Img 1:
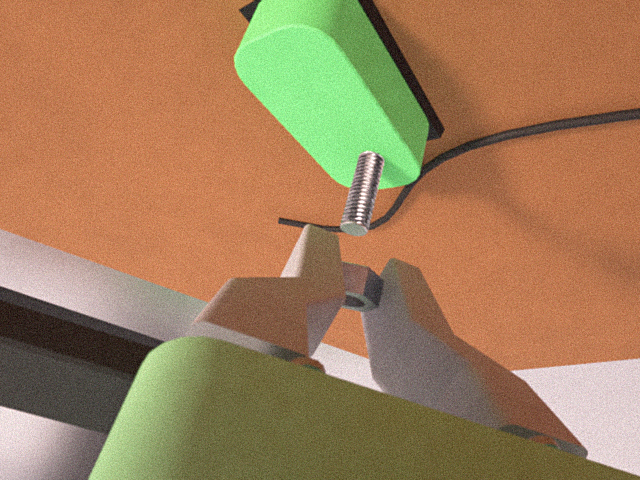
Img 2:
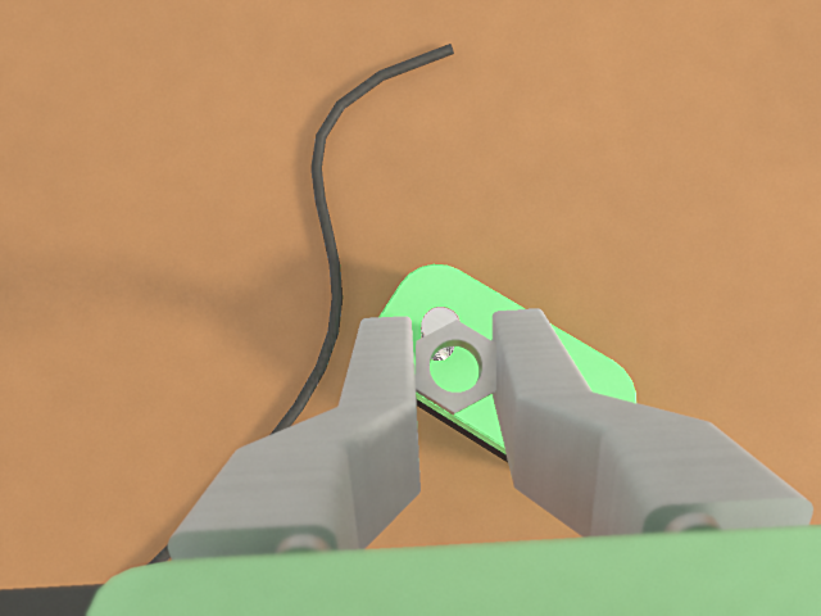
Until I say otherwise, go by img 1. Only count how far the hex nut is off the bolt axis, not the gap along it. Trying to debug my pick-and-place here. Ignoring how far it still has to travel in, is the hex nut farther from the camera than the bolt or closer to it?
Closer

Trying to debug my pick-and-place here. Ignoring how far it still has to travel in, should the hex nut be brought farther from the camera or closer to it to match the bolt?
Farther

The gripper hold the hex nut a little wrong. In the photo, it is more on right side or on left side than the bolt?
Right side

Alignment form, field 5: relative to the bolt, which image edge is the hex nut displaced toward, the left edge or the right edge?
Right edge
